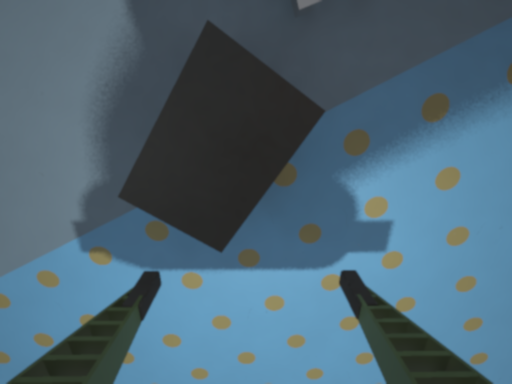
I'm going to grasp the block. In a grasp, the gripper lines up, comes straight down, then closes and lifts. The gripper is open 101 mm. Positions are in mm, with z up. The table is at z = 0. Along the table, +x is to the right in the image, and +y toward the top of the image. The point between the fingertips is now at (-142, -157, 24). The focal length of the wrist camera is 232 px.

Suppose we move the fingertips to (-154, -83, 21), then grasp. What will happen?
It's held firmly, and lifts cleanly.

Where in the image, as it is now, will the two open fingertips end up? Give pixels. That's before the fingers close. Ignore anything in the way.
(114, 145) and (331, 146)

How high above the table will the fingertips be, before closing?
21 mm
